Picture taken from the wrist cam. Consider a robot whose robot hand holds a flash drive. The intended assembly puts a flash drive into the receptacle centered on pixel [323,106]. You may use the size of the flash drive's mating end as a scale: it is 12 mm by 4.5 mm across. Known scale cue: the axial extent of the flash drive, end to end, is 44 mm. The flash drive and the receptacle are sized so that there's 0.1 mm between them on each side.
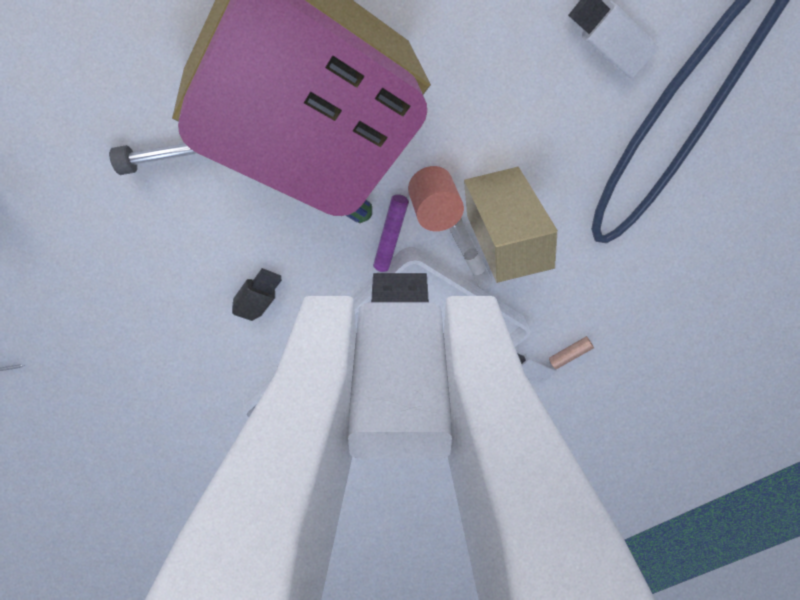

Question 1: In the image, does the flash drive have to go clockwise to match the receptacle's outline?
Yes.

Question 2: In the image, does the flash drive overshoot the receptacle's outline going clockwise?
No.

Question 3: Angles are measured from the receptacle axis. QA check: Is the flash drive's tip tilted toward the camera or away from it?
The tip is tilted 8° away from the camera.

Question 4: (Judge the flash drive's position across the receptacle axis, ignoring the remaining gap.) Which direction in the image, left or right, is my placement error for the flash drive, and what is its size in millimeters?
Right, 10 mm

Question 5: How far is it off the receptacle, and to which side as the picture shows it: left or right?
10 mm to the right

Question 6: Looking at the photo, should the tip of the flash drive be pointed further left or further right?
It should be pointed further left.

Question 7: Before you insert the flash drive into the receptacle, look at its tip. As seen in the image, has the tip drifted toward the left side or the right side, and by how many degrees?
The right side, 9 degrees

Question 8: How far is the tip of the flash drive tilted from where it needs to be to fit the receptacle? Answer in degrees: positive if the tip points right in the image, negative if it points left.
+9°

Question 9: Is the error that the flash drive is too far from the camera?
Yes
